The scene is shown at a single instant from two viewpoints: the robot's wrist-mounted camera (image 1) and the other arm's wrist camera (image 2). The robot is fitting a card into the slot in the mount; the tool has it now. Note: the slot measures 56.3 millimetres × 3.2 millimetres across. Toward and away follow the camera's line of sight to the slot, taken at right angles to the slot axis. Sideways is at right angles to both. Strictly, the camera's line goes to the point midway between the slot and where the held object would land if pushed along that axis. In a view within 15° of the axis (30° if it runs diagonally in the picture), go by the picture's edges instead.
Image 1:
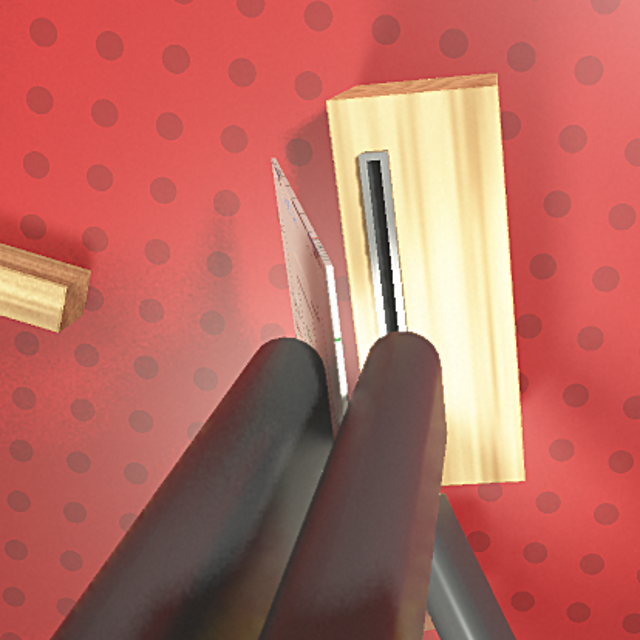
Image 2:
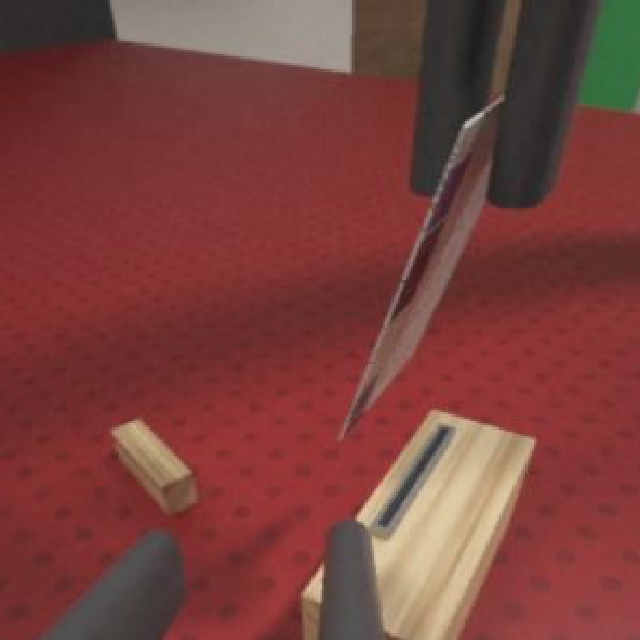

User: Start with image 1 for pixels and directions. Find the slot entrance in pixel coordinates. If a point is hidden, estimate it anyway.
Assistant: [386, 275]
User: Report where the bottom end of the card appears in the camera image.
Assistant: [289, 279]
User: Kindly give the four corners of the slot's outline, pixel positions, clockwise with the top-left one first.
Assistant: [366, 161], [380, 159], [404, 382], [392, 383]
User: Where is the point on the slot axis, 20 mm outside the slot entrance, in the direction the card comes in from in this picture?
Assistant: [376, 299]
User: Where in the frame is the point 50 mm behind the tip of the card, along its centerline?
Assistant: [318, 359]
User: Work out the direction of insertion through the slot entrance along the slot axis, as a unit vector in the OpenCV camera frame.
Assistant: [0.06, -0.31, 0.95]
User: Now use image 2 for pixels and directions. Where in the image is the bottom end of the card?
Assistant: [379, 393]
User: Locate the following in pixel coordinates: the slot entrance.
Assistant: [416, 472]
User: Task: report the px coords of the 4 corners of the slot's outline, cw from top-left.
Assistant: [441, 426], [450, 428], [386, 527], [376, 524]
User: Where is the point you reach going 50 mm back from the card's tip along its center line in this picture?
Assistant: [440, 253]
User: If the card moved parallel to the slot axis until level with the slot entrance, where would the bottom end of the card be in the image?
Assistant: [375, 445]
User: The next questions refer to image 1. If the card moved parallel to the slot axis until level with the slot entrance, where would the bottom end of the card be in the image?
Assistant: [308, 255]
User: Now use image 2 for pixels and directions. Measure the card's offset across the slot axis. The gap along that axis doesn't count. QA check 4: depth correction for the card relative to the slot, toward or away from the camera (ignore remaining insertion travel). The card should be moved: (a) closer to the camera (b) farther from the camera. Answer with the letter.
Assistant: a
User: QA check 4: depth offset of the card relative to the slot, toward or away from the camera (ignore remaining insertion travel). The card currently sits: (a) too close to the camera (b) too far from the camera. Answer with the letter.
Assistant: b
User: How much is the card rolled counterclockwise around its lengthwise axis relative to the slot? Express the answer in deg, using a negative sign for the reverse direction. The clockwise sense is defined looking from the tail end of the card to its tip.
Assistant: -1
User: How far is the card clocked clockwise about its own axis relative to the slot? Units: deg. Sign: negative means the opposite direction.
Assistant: 1
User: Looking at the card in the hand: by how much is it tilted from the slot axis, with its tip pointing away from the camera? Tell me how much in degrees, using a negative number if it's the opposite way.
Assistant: 9
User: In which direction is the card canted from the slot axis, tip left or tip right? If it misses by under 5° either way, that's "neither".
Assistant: left
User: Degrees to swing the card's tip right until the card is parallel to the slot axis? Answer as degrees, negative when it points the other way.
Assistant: 15
